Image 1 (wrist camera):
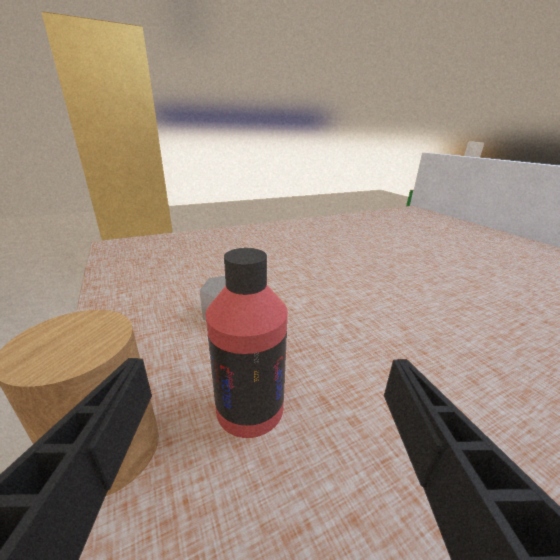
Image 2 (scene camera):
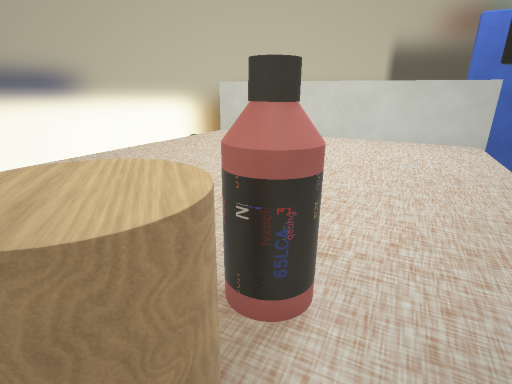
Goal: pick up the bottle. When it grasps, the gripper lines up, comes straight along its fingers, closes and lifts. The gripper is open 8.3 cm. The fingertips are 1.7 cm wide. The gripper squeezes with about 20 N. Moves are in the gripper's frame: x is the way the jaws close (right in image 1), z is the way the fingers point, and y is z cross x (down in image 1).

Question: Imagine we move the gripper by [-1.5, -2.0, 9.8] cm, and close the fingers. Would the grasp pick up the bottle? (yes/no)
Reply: no

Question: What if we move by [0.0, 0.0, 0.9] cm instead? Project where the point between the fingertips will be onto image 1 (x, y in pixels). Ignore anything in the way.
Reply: [269, 360]

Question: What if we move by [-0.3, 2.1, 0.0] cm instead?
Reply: [261, 419]

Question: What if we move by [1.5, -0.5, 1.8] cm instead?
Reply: [307, 332]

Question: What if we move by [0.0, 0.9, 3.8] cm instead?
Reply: [270, 331]
